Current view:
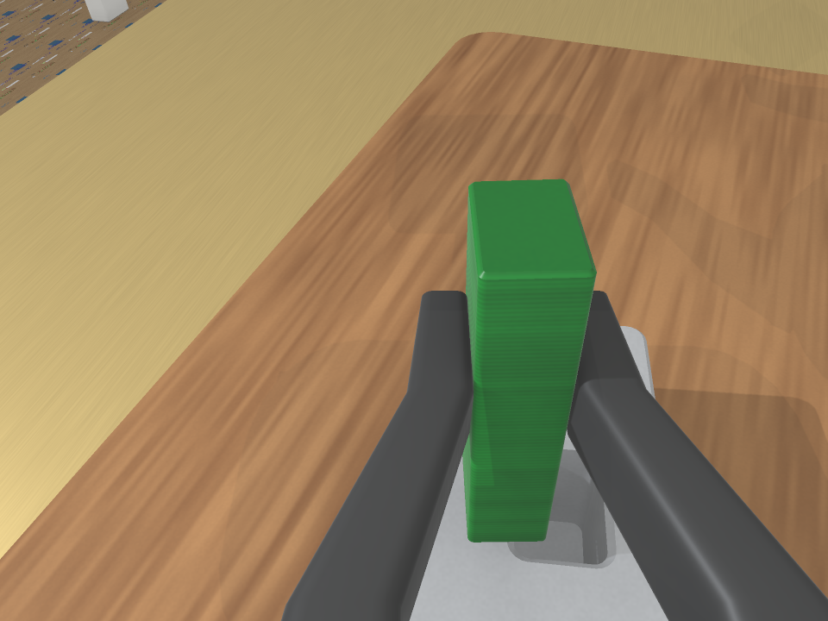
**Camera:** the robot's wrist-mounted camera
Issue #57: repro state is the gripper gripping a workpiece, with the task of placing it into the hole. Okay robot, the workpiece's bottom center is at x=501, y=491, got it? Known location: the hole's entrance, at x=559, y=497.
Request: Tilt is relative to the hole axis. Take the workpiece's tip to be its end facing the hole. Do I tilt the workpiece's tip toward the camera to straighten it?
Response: No.
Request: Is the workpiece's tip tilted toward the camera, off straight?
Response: Yes.
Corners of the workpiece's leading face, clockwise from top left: x=464, y=448, x=528, y=447, x=542, y=539, x=471, y=540
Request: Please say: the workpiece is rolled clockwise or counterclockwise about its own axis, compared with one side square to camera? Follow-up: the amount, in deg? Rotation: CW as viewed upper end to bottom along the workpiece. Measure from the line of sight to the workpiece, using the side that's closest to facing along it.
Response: Counterclockwise, 10 degrees
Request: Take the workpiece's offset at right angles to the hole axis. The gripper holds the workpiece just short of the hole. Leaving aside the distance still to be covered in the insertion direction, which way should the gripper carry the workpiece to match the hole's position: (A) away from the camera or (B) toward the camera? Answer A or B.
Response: A
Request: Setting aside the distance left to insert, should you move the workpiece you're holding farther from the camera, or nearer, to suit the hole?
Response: Farther
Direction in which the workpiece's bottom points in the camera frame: [0.03, 0.74, 0.67]
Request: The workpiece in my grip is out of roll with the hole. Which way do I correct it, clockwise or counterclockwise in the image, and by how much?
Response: Clockwise, by 7°.
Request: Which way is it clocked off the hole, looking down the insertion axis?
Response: Counterclockwise
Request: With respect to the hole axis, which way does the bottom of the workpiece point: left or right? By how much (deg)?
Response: 0 degrees
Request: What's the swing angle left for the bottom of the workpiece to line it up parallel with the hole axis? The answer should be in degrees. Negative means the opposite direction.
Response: 0
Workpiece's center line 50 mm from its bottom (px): x=523, y=266
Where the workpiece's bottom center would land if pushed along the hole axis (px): x=500, y=505
